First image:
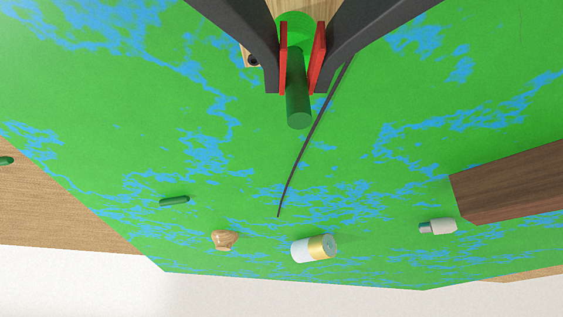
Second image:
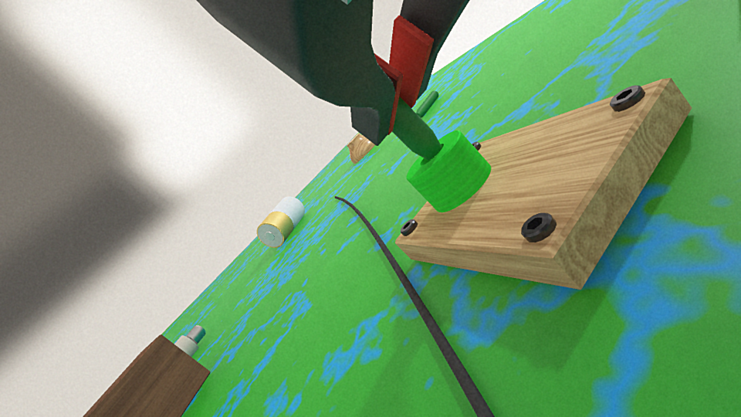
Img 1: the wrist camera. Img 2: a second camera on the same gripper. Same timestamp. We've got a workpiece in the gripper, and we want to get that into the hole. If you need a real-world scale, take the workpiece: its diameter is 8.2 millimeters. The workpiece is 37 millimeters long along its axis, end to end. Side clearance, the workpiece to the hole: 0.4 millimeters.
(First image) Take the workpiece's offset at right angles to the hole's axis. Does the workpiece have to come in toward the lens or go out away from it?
out
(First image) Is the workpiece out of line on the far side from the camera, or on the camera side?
On the camera side, 1.8 mm.
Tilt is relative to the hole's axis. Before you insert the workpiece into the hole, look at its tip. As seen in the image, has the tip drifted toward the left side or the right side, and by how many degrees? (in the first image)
The left side, 4.1 degrees
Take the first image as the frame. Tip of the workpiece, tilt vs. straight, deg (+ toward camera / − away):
-3.6°
